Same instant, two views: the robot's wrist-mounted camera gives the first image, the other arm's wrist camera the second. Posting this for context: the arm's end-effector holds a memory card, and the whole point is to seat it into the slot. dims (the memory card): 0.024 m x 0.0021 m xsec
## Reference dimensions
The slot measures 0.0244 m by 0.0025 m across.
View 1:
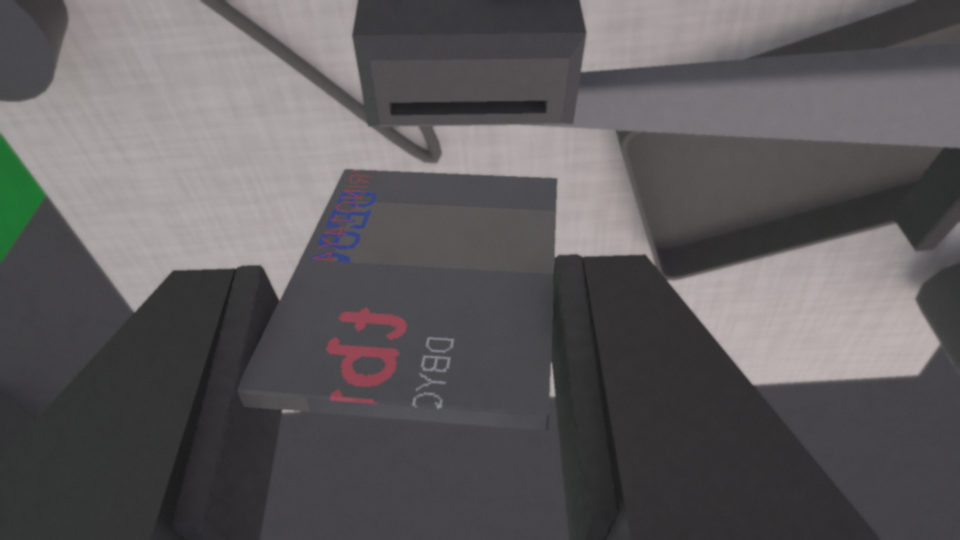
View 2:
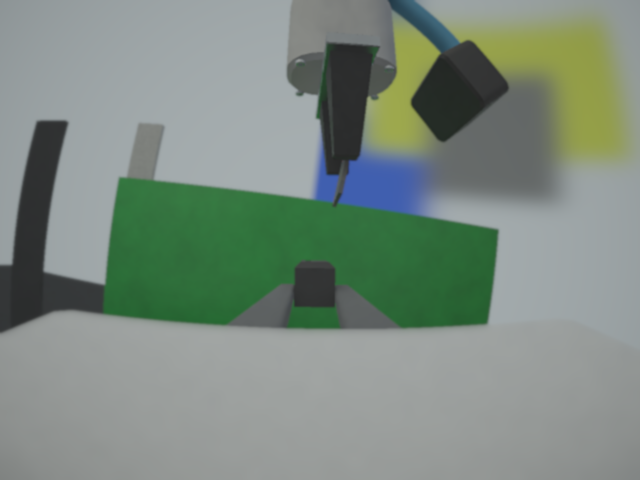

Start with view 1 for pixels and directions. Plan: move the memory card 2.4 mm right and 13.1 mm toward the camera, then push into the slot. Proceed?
Not yet. That move goes the wrong way. Swing the memory card's back end 8 degrees right and 12 degrees away from the camera, pivoting on its leading end. Shift the memory card 2.4 mm right and 13.1 mm away from the camera. Then slide it straight in.
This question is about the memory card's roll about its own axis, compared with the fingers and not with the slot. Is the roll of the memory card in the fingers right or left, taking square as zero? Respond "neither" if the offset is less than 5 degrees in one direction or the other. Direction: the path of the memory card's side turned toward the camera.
neither
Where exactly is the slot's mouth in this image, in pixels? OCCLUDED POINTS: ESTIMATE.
[468, 108]
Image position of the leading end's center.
[450, 180]
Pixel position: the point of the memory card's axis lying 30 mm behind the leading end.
[395, 390]
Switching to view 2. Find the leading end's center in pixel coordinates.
[336, 200]
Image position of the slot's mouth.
[308, 260]
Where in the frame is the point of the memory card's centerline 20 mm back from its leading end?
[345, 163]
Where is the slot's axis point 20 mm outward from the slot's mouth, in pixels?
[308, 217]
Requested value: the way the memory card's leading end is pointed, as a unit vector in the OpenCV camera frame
[-0.22, 0.96, -0.17]
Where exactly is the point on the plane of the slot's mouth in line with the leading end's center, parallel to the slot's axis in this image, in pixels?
[336, 261]
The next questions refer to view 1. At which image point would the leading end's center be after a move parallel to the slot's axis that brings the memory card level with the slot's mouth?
[451, 33]
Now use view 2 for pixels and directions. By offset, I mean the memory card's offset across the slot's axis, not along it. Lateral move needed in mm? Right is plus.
-13.0 mm
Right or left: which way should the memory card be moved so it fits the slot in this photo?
left
